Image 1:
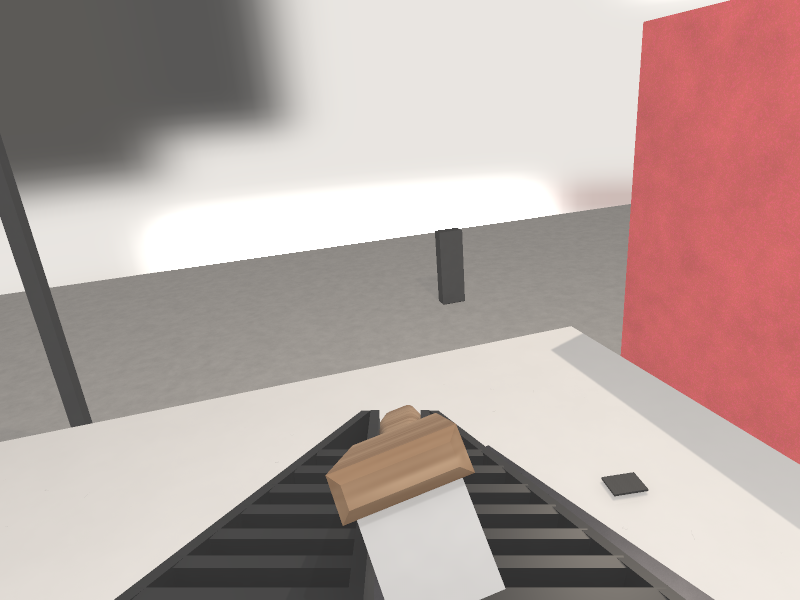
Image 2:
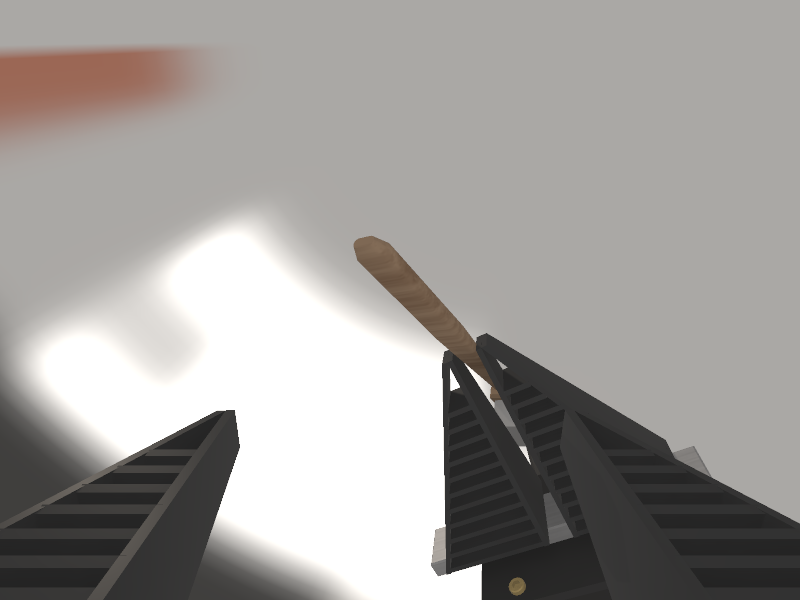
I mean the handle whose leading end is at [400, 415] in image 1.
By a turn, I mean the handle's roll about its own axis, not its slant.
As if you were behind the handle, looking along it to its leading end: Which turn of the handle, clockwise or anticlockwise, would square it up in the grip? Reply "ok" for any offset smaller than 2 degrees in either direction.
clockwise
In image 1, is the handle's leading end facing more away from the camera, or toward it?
away
